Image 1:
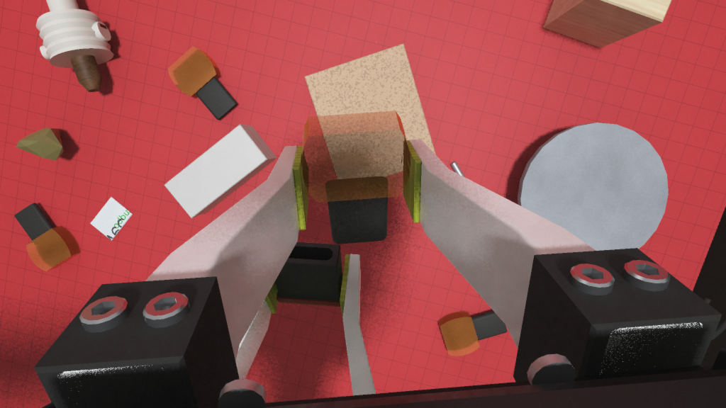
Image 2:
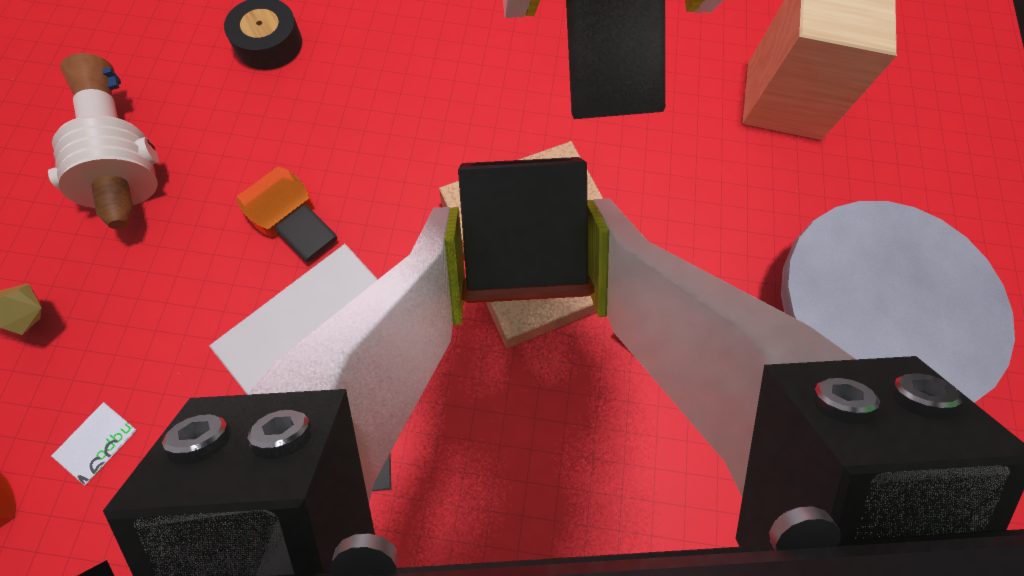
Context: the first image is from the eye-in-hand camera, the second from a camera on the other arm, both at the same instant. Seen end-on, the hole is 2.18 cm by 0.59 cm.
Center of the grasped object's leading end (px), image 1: [359, 237]
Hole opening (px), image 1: [305, 252]
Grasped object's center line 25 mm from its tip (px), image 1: [357, 189]
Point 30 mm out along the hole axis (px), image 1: [295, 199]
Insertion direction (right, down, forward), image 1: [0.00, 0.68, 0.73]
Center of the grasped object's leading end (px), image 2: [619, 115]
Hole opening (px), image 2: [521, 162]
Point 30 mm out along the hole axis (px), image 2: [514, 6]
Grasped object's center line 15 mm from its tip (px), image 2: [617, 39]
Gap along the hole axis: 8.4 mm
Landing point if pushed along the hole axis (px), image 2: [618, 155]
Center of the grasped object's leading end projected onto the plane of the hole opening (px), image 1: [359, 251]
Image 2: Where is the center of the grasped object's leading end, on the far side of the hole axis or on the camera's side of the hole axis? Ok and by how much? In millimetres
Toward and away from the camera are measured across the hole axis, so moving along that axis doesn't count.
5.1 mm to the far side
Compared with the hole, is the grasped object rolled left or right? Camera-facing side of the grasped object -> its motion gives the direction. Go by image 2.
Right
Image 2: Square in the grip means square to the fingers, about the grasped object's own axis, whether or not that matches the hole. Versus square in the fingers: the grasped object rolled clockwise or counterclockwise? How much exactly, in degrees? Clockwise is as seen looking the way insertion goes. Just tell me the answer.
0.0°
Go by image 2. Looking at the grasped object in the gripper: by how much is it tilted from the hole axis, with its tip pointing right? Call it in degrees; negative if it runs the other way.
1.8
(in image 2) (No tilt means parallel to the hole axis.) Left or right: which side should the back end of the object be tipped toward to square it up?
Right
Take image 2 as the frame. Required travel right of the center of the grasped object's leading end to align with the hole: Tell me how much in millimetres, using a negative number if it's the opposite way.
-20.7
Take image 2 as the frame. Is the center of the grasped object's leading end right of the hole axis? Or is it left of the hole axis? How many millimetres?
20.7 mm right
